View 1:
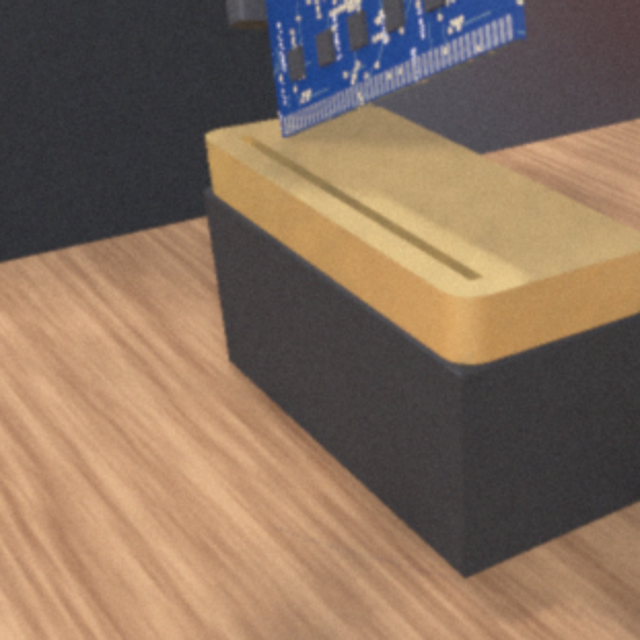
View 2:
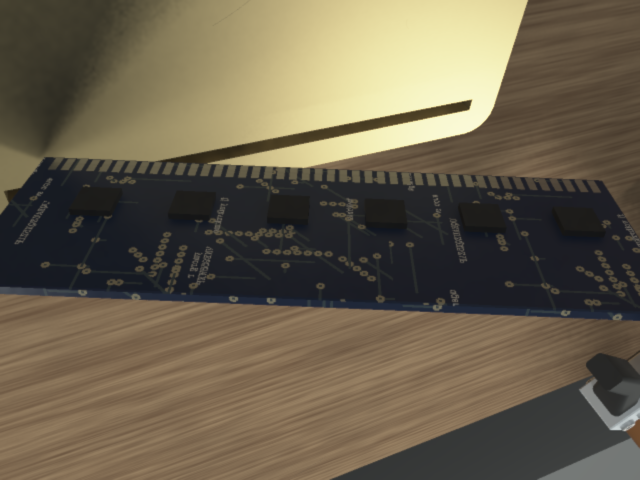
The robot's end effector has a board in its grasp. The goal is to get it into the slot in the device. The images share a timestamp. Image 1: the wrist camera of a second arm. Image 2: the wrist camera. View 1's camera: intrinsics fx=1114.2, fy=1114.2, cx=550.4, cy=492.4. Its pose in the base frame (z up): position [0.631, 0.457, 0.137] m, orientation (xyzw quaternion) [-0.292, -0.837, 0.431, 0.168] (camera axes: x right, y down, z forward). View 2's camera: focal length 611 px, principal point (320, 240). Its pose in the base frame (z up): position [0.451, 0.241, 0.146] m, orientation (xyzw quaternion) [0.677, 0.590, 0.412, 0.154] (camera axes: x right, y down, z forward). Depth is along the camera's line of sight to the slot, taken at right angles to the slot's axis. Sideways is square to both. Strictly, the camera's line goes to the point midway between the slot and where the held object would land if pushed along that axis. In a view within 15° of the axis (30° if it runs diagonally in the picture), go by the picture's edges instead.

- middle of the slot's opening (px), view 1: (344, 198)
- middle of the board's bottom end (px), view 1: (383, 97)
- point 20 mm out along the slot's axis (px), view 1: (336, 93)
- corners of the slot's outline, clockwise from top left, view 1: (239, 138), (251, 136), (480, 274), (466, 278)
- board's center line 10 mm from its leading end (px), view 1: (377, 41)
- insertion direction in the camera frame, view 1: [-0.03, 0.82, 0.57]
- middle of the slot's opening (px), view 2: (266, 145)
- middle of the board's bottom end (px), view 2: (323, 172)
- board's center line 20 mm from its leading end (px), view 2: (319, 247)
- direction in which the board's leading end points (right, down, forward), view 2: [0.03, -0.61, 0.80]
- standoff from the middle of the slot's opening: 18.9 mm
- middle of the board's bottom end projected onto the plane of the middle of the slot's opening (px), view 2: (283, 107)
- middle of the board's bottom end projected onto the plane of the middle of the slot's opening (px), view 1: (389, 195)

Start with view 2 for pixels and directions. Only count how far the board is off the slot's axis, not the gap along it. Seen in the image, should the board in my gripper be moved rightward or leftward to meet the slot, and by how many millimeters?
Leftward, 6.4 mm

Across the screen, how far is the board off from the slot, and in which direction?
6.4 mm to the right

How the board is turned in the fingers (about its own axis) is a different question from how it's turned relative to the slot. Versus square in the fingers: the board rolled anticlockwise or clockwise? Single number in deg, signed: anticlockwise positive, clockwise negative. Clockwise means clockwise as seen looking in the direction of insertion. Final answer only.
0

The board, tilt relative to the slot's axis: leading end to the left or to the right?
right

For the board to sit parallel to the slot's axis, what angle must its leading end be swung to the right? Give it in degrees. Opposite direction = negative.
-17

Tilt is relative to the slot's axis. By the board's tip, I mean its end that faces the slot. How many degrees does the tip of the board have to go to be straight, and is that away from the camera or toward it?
20°, toward the camera

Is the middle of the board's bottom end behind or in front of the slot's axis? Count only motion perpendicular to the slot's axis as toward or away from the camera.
in front
